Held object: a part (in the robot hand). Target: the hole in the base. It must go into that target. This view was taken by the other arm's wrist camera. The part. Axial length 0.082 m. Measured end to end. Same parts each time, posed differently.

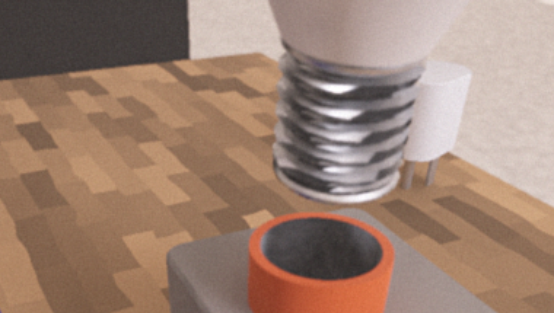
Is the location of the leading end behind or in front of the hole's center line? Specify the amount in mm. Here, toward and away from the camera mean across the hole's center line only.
2 mm behind
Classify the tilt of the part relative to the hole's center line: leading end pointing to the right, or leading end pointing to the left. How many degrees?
2° left
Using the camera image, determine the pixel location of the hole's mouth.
(321, 246)
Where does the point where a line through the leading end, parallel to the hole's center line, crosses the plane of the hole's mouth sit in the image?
(325, 241)
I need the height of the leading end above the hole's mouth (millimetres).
16

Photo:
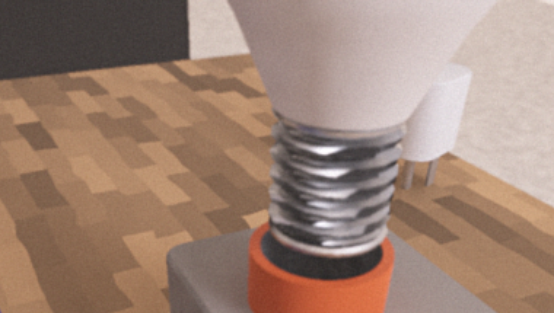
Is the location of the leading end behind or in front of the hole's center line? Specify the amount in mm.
2 mm behind
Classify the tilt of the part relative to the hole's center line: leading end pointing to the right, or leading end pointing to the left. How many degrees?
0°
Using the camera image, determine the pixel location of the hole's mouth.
(321, 246)
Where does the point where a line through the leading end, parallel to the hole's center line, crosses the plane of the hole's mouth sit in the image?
(324, 241)
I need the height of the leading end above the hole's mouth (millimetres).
3

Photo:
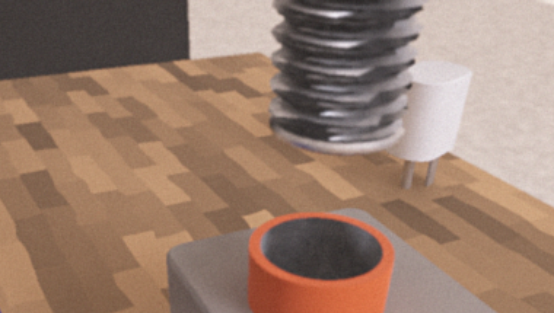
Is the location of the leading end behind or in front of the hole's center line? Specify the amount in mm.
0 mm
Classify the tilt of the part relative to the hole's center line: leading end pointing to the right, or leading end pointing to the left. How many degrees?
0°
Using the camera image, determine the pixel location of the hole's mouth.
(321, 246)
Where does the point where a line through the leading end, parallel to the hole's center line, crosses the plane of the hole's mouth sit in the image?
(321, 246)
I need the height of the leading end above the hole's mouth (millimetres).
25

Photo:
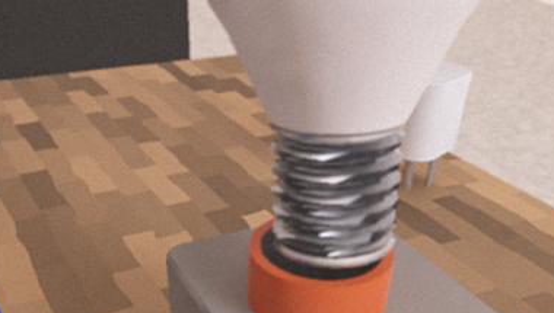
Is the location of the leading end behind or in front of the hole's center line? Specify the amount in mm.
1 mm in front
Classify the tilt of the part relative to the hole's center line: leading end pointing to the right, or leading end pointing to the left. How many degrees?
5° right
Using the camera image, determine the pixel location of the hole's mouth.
(321, 246)
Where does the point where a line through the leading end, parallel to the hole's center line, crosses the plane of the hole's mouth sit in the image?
(331, 249)
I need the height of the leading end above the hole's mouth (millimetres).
2
